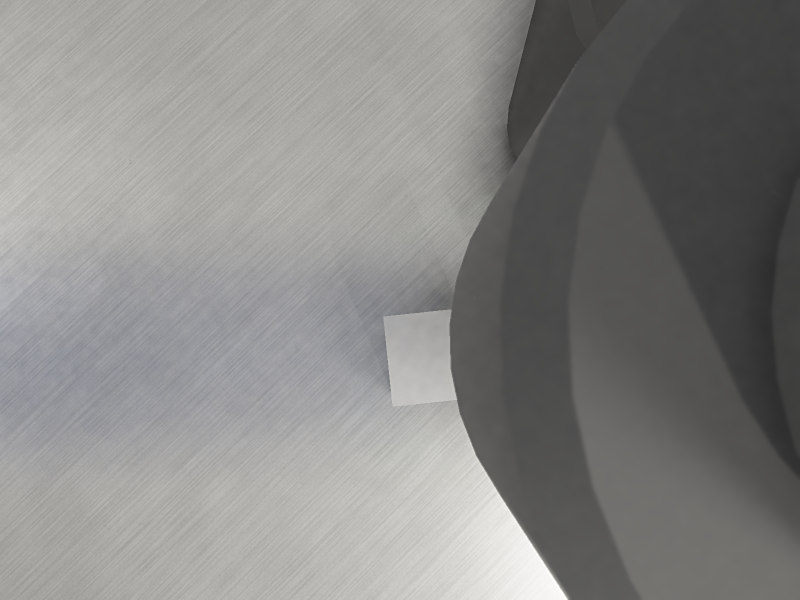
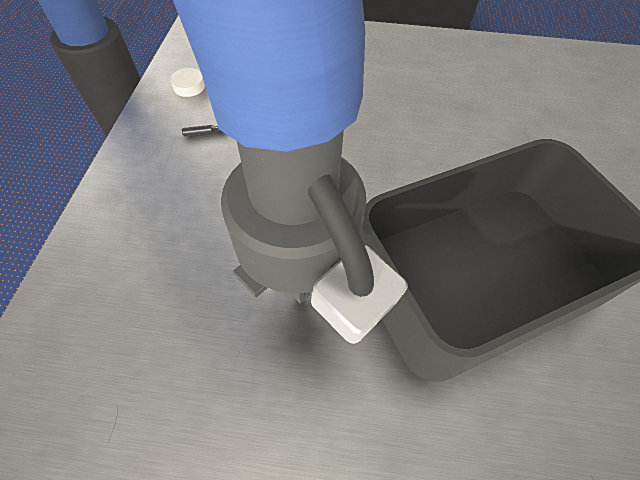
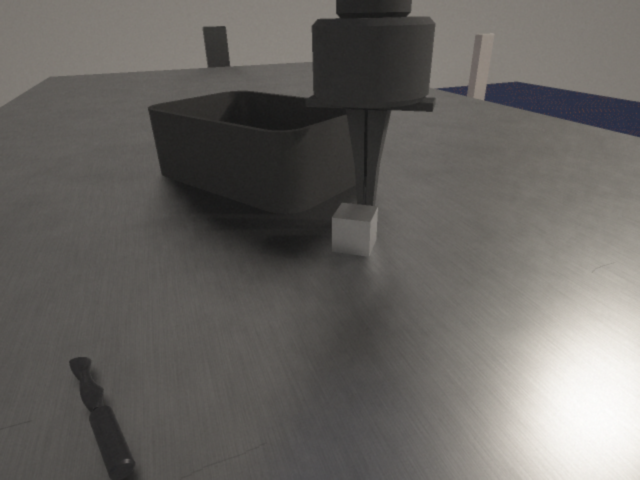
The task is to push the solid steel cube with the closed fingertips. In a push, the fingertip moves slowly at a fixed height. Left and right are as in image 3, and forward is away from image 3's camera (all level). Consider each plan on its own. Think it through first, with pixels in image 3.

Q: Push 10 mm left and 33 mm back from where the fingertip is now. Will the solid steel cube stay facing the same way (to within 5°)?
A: Center of mass: (355, 229)
Path: (365, 216) to (356, 234)
The line of the push goes through the center of mass.
That leaves almost no lever to turn it.
Answer: Yes

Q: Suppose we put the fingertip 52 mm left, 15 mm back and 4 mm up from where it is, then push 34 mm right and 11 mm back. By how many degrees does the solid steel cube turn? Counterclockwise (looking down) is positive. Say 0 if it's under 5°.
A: Center of mass: (355, 229)
Path: (304, 220) to (346, 225)
Looking along the push, its line passes 10 mm left of the center of mass.
Pushing on the left turns it clockwise.
Answer: -12

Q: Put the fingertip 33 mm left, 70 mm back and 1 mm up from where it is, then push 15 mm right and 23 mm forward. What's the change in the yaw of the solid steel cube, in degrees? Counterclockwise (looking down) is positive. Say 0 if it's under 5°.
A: Center of mass: (355, 229)
Path: (328, 258) to (347, 242)
The line of the push goes through the center of mass.
That leaves almost no lever to turn it.
Answer: 0

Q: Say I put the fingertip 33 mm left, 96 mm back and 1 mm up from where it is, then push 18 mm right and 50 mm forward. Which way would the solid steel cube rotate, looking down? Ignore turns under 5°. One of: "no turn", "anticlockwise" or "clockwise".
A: Center of mass: (355, 229)
Path: (328, 278) to (352, 241)
The line of the push goes through the center of mass.
That leaves almost no lever to turn it.
Answer: no turn

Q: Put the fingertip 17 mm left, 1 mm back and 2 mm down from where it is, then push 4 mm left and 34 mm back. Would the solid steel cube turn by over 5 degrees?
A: Center of mass: (355, 229)
Path: (345, 219) to (342, 238)
Looking along the push, its line passes 9 mm right of the center of mass.
Pushing on the right turns it counterclockwise.
Answer: Yes.

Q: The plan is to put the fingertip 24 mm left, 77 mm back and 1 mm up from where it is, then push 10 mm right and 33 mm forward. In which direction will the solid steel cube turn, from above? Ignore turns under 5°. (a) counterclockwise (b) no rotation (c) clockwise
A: Center of mass: (355, 229)
Path: (340, 263) to (352, 240)
The line of the push goes through the center of mass.
That leaves almost no lever to turn it.
Answer: b
